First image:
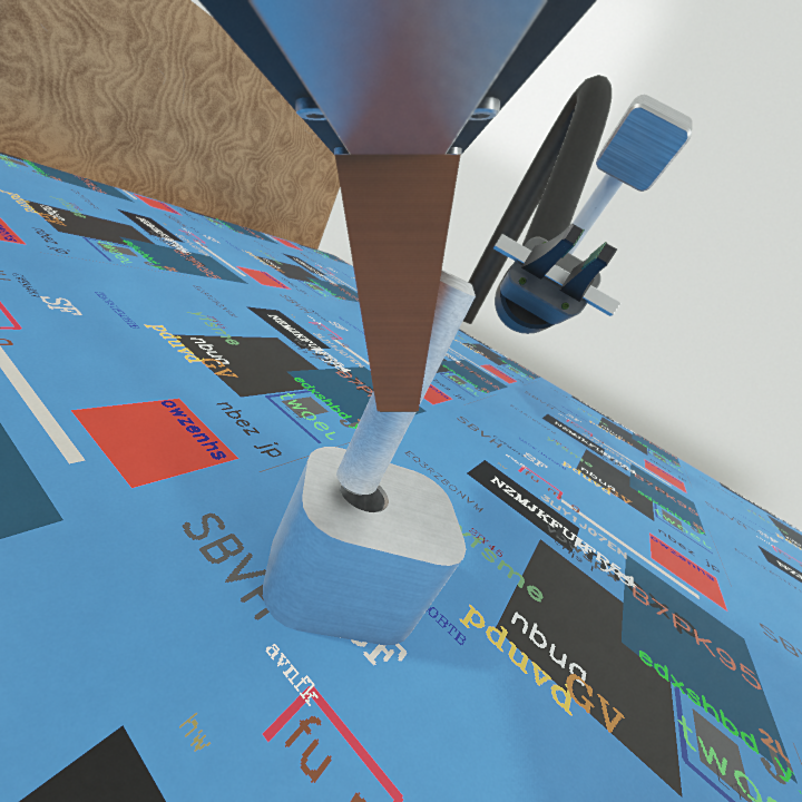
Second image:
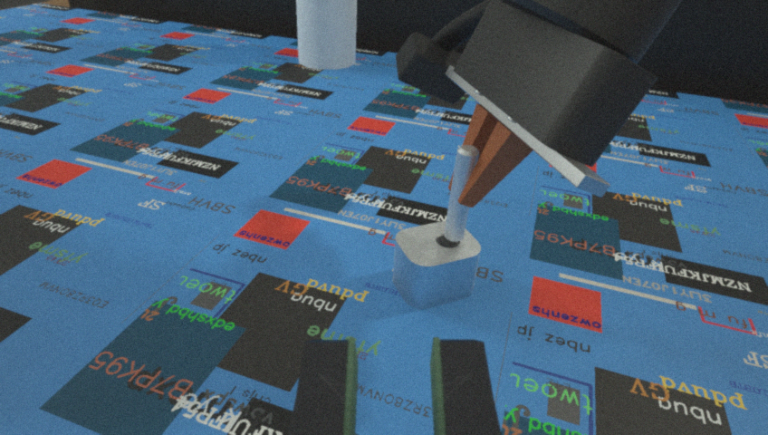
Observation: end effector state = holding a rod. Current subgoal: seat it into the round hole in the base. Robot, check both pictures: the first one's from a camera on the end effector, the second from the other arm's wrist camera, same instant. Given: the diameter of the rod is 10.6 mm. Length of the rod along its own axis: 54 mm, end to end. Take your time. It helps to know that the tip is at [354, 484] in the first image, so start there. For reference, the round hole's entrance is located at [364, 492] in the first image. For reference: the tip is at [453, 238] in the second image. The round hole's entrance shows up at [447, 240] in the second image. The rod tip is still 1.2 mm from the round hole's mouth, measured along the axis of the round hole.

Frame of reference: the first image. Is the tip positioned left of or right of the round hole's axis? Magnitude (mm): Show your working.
Tip at [354, 484], round hole at [364, 492]
Gap along the axis ≈ 1.2 mm
Pushed straight in, it lands at [352, 488]
Its miss has a component of 12.3 px left
Scale that way ≈ 4.03 px/mm
Offset = 12.3 / 4.03 = 3.1 mm
Answer: 3.1 mm left
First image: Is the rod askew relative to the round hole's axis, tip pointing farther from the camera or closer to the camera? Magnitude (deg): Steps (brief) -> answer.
If it were straight, the rod would be seen about 55° from end-on
It's seen about 55° from end-on
Its upper end leans 55 - 55 = 0°
Answer: 0°
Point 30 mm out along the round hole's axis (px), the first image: [417, 391]
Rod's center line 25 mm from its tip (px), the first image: [395, 399]
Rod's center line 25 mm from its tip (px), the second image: [460, 198]
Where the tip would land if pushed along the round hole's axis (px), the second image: [453, 239]
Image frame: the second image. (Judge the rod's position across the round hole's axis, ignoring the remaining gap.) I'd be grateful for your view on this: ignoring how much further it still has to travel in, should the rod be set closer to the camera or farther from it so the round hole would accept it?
closer
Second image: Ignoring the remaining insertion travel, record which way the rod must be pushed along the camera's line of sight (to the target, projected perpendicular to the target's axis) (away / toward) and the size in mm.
Toward, 1.3 mm
